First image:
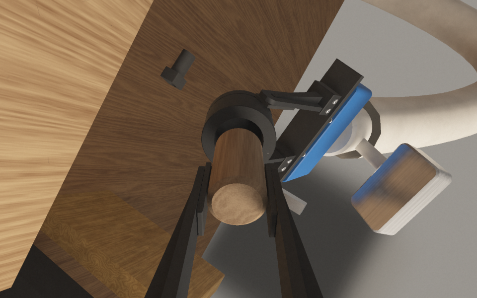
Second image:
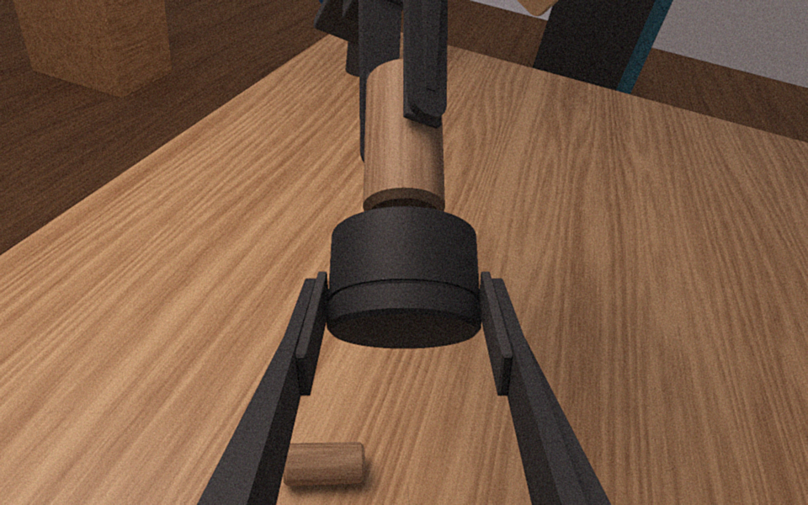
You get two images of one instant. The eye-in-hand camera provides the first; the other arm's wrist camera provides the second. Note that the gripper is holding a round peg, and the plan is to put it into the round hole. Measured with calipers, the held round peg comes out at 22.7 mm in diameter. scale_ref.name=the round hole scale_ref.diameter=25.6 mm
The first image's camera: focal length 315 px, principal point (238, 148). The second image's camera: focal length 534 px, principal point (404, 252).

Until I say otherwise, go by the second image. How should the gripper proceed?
It's lined up and straight, so push it straight in.
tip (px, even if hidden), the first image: (238, 147)
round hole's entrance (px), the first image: (238, 141)
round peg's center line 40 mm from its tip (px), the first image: (237, 196)
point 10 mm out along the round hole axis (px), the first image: (238, 150)
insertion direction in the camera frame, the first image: [0.01, -0.46, 0.89]
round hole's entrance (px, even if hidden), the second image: (403, 238)
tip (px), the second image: (404, 214)
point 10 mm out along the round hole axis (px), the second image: (403, 205)
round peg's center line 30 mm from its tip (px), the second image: (404, 122)
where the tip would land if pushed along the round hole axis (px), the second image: (404, 238)
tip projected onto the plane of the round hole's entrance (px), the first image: (238, 141)
